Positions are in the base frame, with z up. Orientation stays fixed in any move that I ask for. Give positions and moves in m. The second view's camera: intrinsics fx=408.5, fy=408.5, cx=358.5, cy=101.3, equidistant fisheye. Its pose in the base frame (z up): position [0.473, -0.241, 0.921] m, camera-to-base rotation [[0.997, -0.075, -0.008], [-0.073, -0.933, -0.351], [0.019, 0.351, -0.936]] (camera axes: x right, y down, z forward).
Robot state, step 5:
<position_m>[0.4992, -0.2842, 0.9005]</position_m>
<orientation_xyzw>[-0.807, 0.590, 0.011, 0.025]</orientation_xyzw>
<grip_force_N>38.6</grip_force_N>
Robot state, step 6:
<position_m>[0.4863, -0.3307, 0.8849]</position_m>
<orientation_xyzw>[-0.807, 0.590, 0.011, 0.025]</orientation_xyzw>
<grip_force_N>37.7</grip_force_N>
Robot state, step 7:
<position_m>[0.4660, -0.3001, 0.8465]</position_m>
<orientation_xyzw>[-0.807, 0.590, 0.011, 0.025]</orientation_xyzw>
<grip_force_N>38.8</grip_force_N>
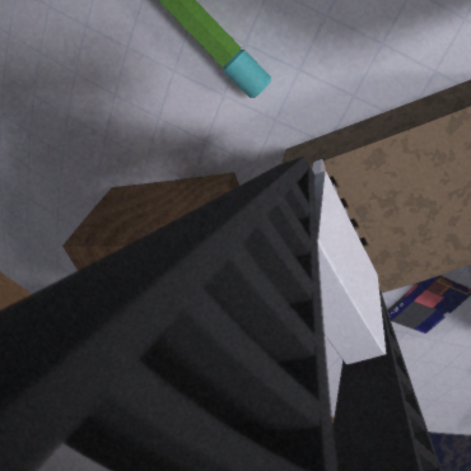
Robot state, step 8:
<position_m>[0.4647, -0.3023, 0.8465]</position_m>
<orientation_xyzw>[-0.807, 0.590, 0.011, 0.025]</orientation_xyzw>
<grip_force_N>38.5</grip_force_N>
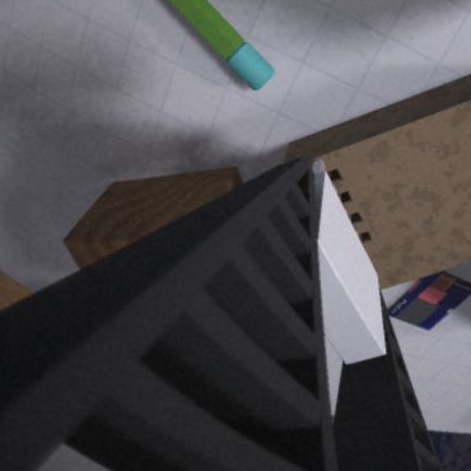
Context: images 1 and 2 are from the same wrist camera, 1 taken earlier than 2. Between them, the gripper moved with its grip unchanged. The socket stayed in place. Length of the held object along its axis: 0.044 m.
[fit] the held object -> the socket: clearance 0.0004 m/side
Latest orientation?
[-0.807, 0.590, 0.011, 0.025]

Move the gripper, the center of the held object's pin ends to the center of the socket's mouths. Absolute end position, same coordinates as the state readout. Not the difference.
[0.4676, -0.3078, 0.8430]
